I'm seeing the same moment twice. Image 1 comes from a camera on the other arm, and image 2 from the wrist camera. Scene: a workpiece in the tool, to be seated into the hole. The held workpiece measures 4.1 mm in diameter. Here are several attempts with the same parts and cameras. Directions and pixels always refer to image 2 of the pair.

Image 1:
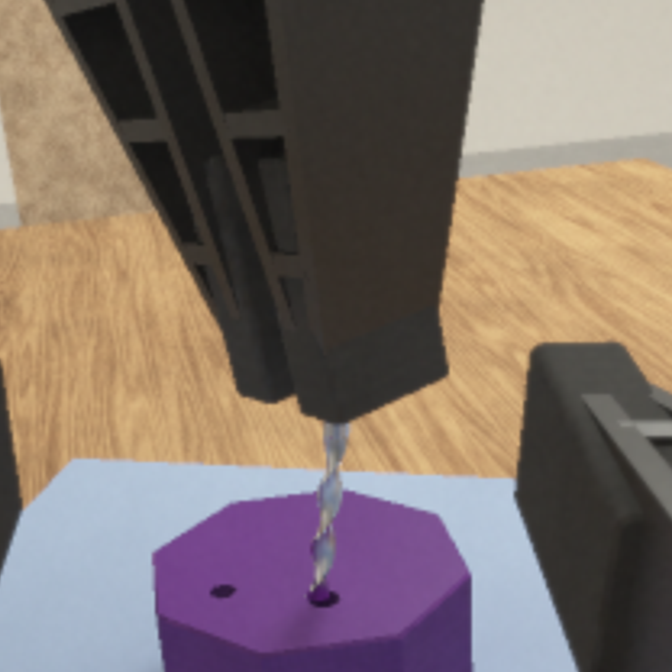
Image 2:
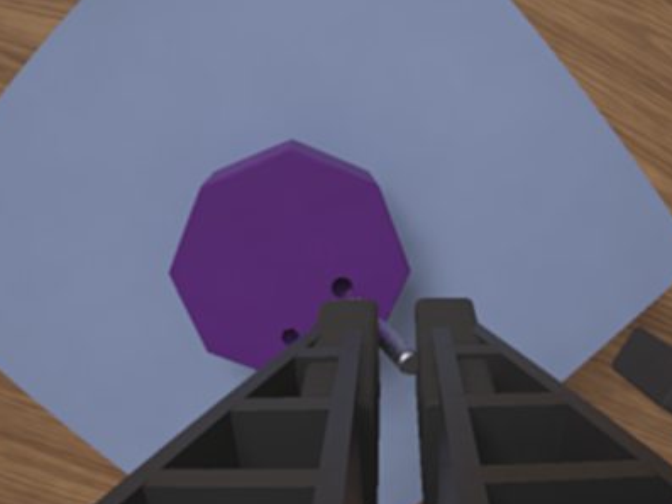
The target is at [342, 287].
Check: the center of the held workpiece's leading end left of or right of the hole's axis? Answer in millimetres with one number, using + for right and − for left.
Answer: 1

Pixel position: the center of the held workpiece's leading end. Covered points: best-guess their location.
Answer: [347, 297]

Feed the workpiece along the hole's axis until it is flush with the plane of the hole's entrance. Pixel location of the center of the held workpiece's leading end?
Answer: [346, 295]

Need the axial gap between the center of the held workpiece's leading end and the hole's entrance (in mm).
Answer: 2 mm

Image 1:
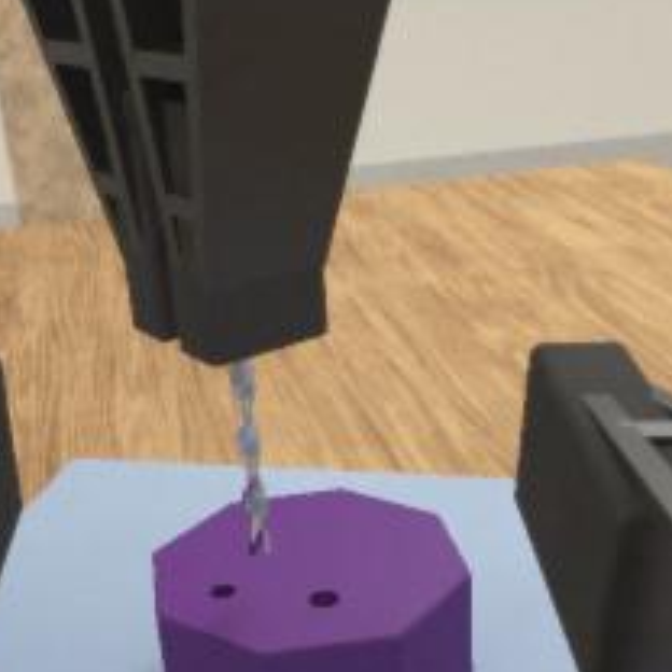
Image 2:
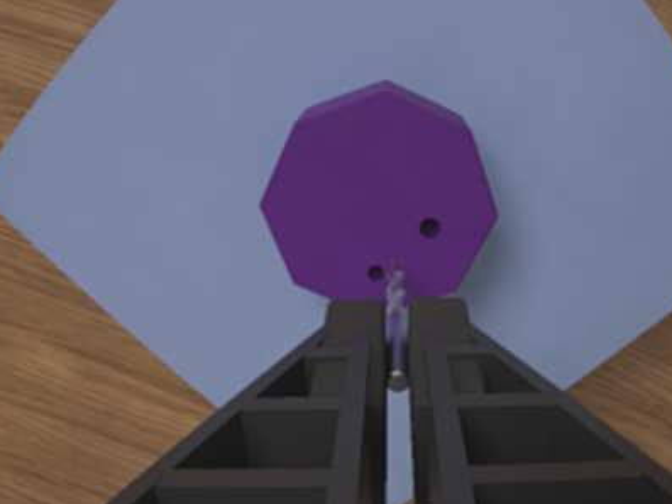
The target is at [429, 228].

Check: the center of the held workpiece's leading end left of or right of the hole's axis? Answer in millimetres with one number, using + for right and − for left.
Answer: -9

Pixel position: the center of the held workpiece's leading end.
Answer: [396, 265]

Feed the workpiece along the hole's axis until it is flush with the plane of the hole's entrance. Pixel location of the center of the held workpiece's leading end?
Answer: [395, 254]

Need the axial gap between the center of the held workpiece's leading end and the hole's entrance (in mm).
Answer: 8 mm
